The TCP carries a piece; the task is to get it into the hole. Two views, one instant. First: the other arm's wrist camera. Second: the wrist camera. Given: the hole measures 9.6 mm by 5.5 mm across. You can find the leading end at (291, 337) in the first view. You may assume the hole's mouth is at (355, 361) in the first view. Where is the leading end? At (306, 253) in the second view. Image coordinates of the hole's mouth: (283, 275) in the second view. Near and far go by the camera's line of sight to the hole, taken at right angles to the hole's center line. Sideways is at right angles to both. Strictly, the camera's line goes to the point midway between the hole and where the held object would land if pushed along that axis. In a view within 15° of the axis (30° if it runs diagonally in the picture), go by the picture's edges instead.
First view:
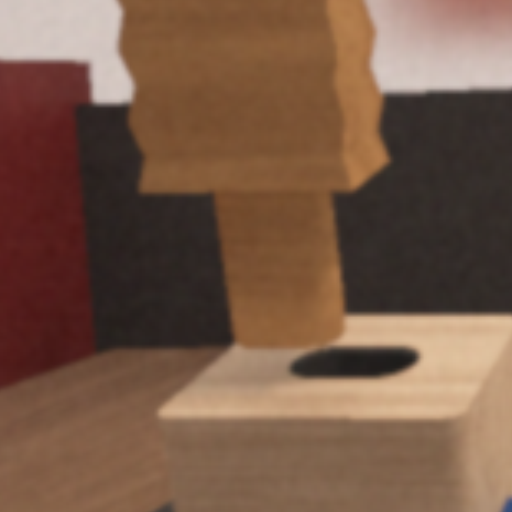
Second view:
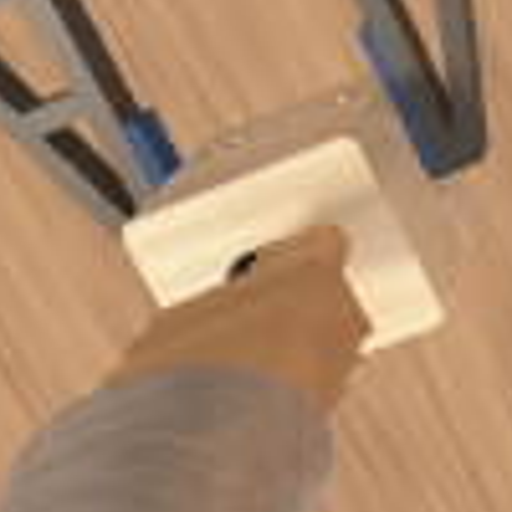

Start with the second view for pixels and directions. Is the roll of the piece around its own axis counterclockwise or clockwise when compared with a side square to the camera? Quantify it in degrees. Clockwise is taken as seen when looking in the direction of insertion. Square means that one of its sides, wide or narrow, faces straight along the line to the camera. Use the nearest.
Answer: clockwise, 32 deg
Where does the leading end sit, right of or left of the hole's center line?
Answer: right
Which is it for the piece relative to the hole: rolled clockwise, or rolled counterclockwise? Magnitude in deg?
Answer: counterclockwise, 2 deg
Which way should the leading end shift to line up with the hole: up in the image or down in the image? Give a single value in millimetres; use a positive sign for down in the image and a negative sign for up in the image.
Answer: 3
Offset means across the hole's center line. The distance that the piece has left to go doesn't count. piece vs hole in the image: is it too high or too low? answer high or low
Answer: high
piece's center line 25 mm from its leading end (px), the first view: (252, 25)
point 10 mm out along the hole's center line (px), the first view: (343, 246)
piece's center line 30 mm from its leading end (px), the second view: (197, 428)
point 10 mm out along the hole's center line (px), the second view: (251, 325)
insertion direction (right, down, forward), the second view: [0.04, -0.31, 0.95]
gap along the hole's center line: 3 mm
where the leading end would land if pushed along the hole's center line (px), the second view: (314, 240)
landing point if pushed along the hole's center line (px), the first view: (295, 371)
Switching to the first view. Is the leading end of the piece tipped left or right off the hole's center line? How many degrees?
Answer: 0 deg
